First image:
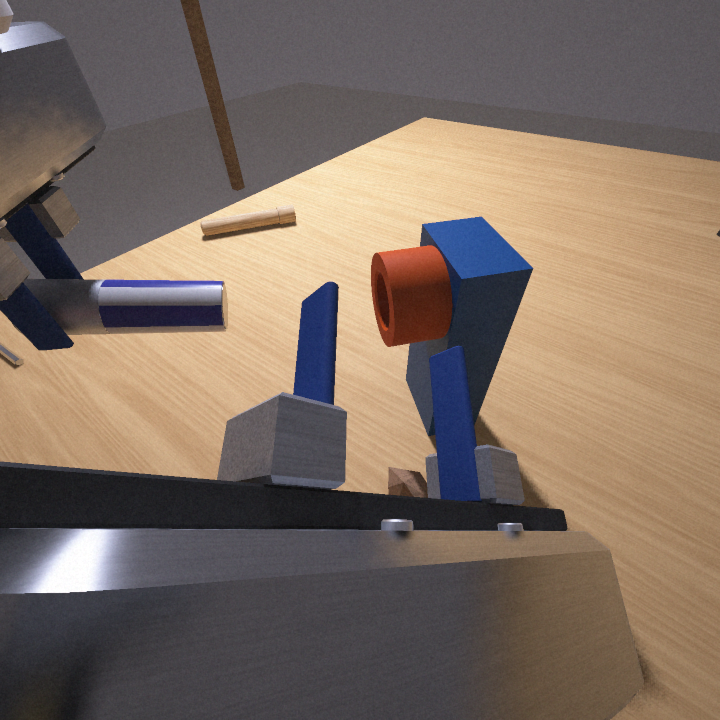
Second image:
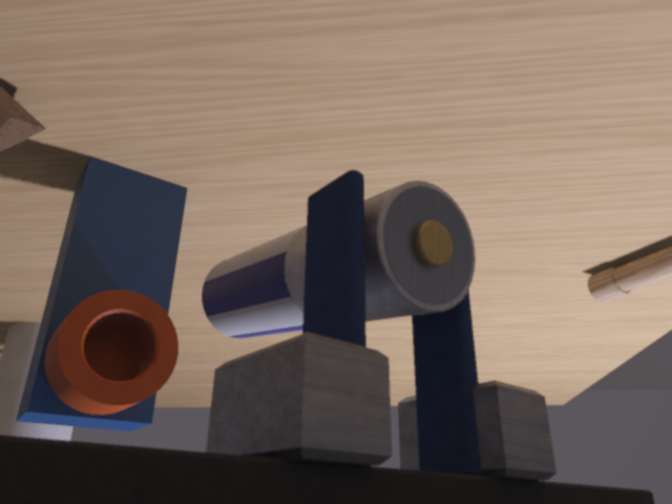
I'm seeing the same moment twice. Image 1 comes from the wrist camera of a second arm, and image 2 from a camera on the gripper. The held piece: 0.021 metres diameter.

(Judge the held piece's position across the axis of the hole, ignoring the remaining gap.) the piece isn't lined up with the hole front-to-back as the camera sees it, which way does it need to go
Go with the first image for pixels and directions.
forward, toward the camera
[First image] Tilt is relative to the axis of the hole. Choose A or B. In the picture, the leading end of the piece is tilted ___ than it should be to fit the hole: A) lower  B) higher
A
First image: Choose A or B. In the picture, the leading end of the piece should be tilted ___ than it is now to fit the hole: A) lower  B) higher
B
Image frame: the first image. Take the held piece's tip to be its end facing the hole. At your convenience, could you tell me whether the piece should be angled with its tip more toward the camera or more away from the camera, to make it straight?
Toward
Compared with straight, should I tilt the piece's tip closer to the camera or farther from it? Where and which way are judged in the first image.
Closer to the camera.
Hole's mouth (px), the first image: (381, 300)
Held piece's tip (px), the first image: (225, 306)
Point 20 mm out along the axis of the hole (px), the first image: (333, 308)
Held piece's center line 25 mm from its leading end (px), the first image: (159, 306)
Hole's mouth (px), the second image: (121, 345)
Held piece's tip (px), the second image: (239, 297)
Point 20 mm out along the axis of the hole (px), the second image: (140, 331)
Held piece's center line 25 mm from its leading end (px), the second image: (287, 284)
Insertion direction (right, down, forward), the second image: [-0.57, 0.35, 0.74]
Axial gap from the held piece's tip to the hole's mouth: 63.9 mm
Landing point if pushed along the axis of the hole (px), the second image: (158, 350)
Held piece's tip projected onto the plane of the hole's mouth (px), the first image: (374, 284)
